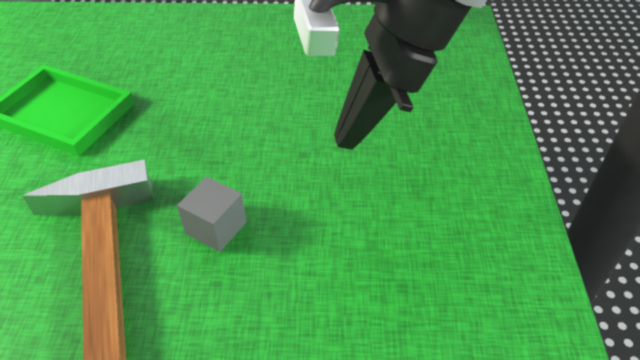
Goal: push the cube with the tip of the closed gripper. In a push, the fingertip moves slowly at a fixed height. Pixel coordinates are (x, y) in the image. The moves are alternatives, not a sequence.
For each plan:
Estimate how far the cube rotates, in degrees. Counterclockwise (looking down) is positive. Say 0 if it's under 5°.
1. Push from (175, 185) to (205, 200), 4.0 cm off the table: 0
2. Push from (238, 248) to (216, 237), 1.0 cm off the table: -17
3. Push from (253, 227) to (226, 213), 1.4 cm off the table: 32
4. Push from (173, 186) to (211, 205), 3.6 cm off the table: 0
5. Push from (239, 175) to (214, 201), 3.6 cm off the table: 0
